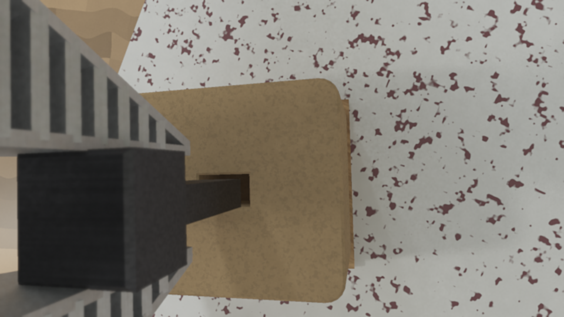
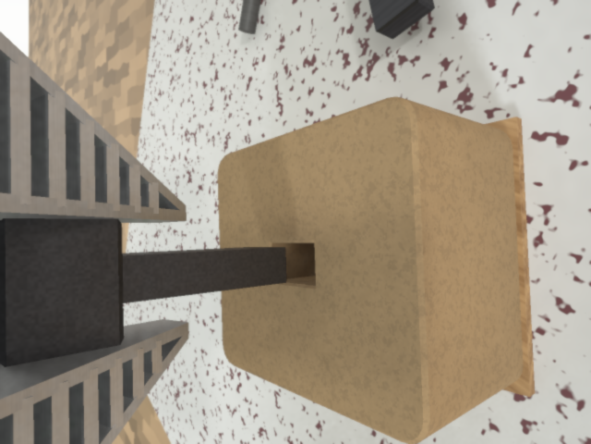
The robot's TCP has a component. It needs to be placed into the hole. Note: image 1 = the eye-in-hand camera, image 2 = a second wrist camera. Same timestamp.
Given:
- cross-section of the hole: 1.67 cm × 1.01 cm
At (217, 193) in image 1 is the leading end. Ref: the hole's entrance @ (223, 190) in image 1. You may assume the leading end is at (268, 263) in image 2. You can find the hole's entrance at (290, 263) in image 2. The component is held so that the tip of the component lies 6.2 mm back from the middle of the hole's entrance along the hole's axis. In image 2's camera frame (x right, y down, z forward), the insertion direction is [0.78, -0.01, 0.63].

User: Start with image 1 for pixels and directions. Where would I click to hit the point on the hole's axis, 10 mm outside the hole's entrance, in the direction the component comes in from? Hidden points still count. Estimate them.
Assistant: (209, 192)

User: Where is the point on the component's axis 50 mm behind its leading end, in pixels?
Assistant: (86, 216)

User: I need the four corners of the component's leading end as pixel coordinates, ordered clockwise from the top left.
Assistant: (196, 182), (239, 181), (239, 204), (196, 204)

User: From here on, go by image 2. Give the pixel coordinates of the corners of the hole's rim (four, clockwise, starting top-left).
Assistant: (270, 243), (312, 242), (314, 286), (271, 281)

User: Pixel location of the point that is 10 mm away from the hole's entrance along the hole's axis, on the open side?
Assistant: (257, 266)

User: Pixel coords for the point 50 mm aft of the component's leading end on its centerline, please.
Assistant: (18, 284)

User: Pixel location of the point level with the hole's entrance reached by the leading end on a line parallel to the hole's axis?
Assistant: (288, 261)

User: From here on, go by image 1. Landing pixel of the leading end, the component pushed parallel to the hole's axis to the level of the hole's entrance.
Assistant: (225, 191)

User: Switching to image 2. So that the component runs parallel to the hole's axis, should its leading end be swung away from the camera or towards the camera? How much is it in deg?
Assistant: Towards, 1 deg

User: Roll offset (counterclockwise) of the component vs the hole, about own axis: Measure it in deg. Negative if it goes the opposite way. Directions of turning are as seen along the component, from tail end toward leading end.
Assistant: 0

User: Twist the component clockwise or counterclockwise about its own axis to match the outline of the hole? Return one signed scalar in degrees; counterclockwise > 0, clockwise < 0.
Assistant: 0

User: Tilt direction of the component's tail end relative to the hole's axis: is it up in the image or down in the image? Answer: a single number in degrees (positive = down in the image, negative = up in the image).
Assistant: 0

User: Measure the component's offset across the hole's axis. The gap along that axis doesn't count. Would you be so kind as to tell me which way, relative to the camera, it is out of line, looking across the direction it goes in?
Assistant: Away from the camera

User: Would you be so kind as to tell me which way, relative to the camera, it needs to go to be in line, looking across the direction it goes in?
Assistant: Toward the camera
